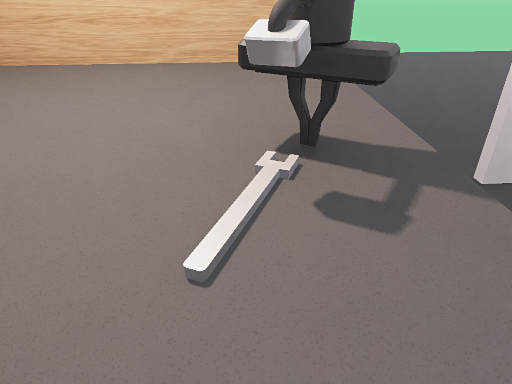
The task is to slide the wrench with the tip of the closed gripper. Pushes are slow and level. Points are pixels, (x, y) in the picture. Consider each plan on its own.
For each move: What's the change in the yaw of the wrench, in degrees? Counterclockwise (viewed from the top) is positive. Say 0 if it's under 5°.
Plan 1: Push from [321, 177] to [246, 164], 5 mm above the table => 28
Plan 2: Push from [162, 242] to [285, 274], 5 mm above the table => 31
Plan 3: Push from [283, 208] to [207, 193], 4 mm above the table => -31
